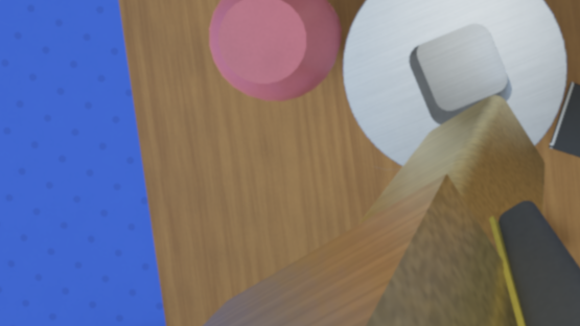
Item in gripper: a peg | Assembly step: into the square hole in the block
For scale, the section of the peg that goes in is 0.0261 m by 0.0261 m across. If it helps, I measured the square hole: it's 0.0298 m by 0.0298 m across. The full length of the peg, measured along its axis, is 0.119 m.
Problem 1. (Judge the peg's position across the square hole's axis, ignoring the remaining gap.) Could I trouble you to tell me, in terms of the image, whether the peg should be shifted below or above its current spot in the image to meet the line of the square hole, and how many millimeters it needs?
Above, 17 mm
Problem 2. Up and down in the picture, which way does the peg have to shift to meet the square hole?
Up
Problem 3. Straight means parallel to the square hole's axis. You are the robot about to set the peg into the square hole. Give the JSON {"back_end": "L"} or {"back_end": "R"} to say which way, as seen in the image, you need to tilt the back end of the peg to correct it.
{"back_end": "R"}
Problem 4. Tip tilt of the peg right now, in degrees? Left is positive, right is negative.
-8°
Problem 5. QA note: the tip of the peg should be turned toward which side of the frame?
Left
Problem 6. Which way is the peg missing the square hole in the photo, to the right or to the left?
It's missing it to the right.
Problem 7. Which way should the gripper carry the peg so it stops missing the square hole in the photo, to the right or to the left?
It should carry it to the left.
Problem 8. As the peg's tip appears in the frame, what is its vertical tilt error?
Tip tilted up
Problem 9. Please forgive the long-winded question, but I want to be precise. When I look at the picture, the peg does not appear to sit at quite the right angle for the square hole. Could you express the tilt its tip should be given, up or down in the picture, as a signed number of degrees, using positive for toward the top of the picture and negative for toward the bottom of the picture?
-3°
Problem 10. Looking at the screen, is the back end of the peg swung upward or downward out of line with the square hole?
downward
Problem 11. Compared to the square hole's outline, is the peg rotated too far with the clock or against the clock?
against
